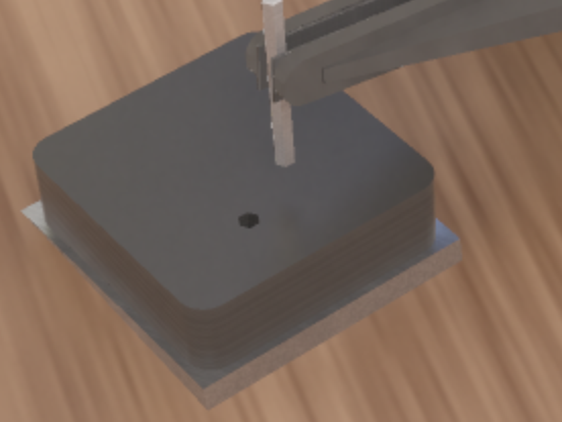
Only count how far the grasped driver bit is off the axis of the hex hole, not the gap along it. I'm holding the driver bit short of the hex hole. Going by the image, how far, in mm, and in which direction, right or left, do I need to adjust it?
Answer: 7.4 mm, left
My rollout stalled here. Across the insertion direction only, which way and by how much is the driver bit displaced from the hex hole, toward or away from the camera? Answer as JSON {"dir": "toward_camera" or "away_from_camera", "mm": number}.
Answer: {"dir": "away_from_camera", "mm": 7.3}
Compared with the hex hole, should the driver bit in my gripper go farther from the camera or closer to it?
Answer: It should go closer to the camera.
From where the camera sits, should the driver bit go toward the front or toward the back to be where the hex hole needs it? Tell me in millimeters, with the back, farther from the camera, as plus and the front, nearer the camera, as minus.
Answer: -7.3 mm
